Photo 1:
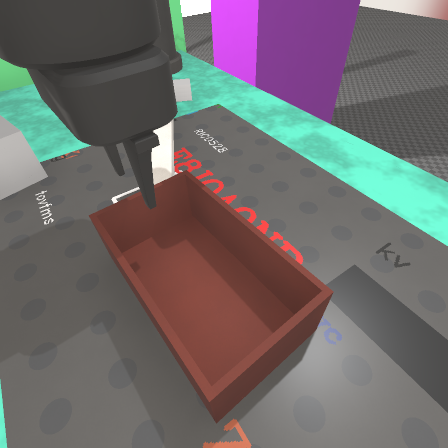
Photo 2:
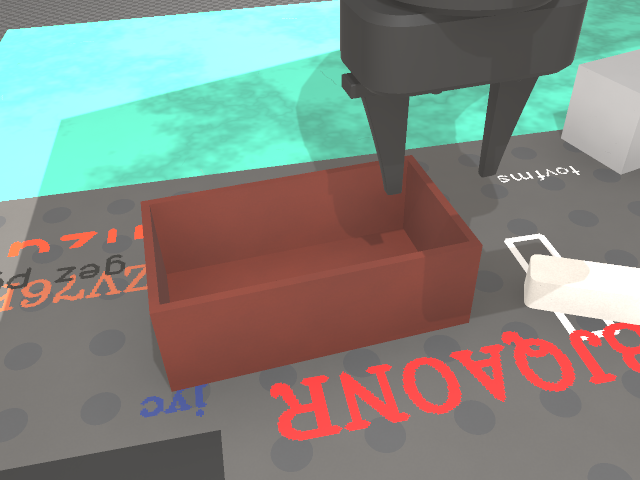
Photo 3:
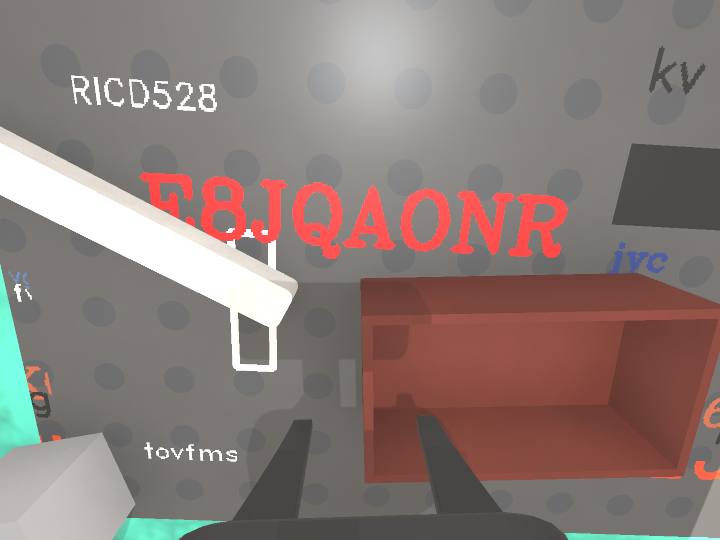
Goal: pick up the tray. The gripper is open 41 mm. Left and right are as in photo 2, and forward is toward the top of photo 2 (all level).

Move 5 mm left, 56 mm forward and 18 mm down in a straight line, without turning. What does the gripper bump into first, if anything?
The tray
